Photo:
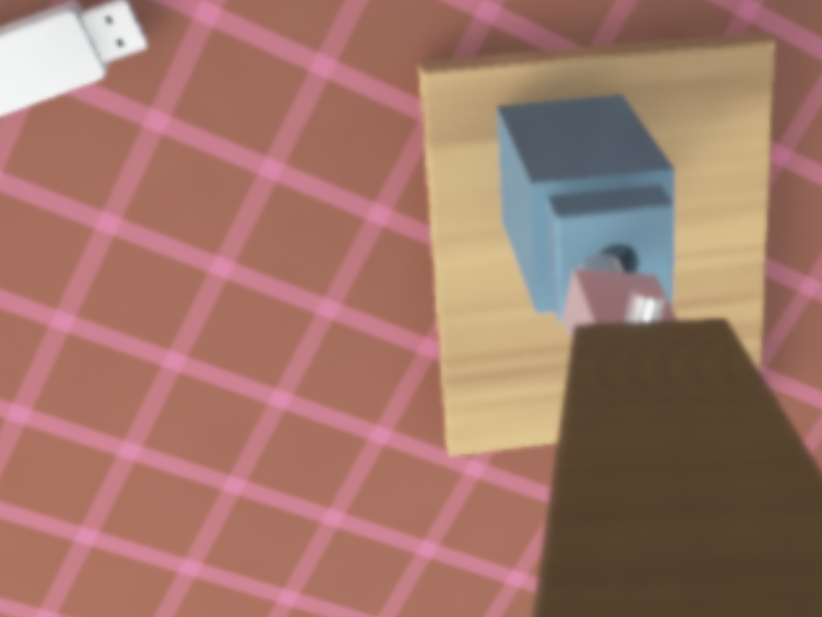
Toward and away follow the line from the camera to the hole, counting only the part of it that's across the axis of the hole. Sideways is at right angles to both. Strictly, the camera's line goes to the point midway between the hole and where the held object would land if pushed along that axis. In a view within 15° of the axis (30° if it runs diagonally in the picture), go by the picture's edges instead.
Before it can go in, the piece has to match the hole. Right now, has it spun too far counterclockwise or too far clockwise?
clockwise

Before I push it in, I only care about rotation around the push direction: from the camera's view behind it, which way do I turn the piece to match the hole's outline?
Counterclockwise

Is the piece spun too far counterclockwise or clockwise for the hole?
Clockwise

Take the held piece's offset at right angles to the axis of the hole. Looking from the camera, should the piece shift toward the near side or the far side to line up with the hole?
Far side

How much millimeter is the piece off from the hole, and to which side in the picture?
2 mm to the left

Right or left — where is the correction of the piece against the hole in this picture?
Right

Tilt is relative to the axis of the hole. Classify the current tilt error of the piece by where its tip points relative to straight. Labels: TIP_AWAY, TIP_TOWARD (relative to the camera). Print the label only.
TIP_TOWARD
